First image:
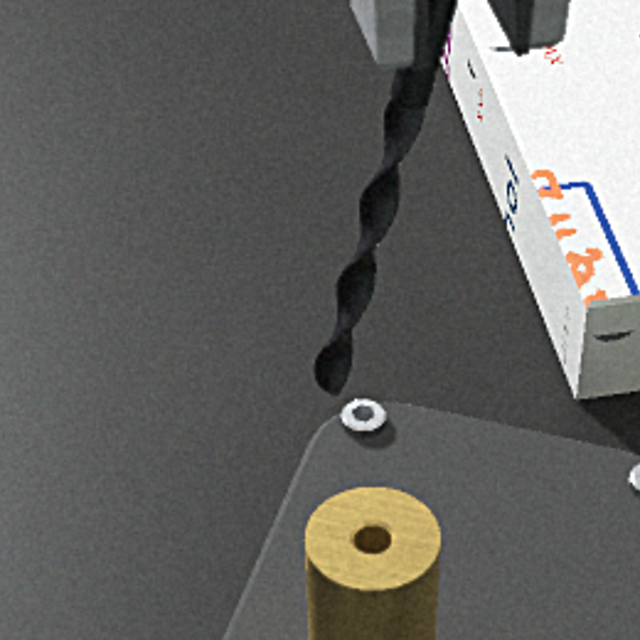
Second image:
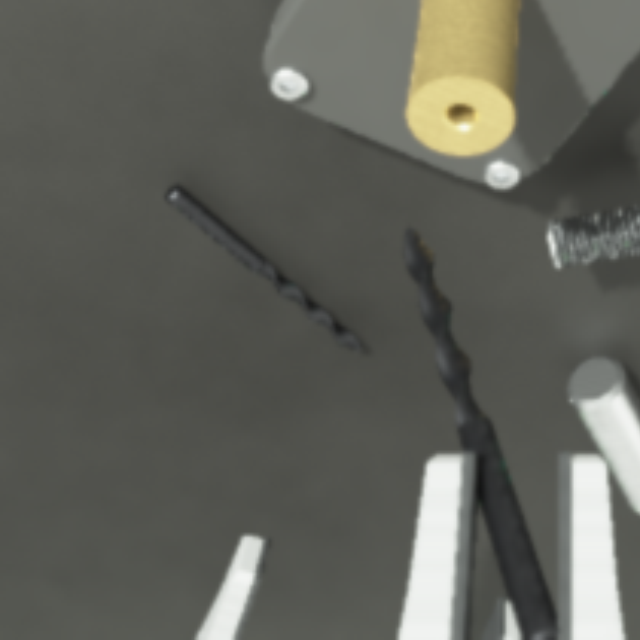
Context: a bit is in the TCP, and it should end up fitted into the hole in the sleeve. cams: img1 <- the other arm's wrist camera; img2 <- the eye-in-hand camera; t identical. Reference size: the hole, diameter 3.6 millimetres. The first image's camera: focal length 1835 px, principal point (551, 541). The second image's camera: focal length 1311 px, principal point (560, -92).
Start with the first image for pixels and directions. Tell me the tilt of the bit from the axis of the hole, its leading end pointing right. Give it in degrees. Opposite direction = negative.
-14.6
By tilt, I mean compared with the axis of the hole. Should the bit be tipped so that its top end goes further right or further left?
left
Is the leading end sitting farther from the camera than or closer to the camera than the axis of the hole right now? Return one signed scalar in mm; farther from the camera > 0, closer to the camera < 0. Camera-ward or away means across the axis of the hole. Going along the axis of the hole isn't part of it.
+0.3
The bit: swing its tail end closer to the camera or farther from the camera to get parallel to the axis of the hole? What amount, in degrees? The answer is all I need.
13.3° closer
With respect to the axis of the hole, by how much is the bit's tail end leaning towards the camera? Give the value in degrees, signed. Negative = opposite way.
-13.3
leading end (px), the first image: (326, 386)
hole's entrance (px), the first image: (372, 537)
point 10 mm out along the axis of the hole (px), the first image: (372, 464)
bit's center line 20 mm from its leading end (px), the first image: (386, 177)
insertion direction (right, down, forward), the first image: [-0.07, 0.65, 0.76]
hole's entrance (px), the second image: (460, 116)
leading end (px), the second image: (413, 238)
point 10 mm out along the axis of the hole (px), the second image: (455, 179)
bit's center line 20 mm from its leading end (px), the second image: (457, 373)
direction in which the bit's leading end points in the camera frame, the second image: [-0.30, -0.41, 0.86]
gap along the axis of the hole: 19.6 mm
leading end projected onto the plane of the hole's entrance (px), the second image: (428, 108)
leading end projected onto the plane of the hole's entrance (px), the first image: (330, 535)
